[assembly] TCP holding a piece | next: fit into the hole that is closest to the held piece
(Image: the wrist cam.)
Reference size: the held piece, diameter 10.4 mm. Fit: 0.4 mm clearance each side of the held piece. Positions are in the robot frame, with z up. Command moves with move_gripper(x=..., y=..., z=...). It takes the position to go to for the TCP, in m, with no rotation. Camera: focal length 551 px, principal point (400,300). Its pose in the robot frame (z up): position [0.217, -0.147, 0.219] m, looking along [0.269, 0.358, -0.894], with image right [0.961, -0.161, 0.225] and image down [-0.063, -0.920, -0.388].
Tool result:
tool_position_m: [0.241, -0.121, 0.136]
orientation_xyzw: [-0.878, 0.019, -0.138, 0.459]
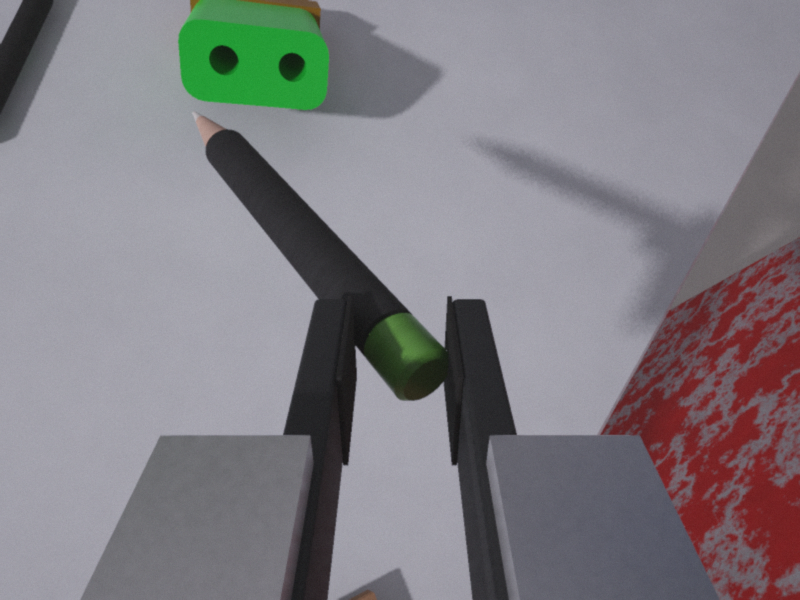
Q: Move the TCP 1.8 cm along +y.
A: move_gripper(x=0.241, y=-0.103, z=0.136)
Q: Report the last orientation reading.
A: [-0.878, 0.019, -0.138, 0.459]
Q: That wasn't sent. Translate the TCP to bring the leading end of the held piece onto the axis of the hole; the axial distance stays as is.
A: move_gripper(x=0.244, y=-0.123, z=0.133)
